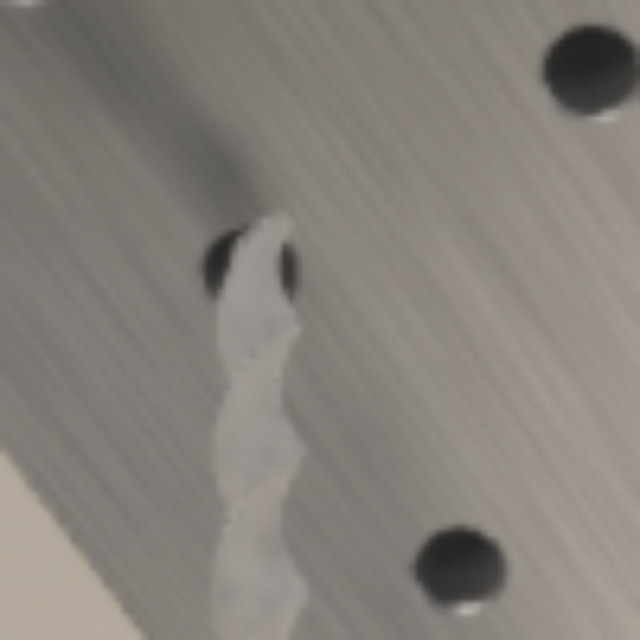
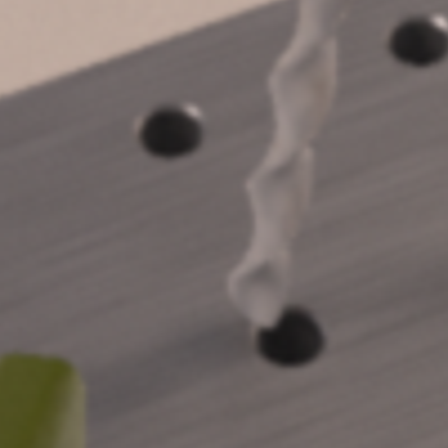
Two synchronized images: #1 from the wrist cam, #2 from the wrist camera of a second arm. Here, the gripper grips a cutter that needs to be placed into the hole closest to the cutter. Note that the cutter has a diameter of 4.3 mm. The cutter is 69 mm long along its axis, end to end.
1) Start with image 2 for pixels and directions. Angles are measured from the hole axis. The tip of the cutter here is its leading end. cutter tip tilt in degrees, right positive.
-8

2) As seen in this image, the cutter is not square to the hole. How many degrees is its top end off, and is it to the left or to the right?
8 degrees, to the right
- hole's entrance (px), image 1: (248, 273)
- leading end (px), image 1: (260, 242)
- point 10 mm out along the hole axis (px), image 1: (240, 355)
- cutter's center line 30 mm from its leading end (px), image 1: (259, 601)
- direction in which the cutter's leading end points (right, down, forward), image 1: [0.07, -0.59, 0.80]
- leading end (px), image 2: (253, 306)
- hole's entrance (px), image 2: (289, 335)
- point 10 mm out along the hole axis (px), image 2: (289, 250)
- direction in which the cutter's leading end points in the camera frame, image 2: [-0.13, 0.61, 0.79]
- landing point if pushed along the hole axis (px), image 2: (253, 323)
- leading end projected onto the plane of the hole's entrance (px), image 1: (261, 226)

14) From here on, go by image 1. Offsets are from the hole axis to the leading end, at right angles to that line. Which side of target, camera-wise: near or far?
Near.

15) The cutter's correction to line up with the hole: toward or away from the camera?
Away
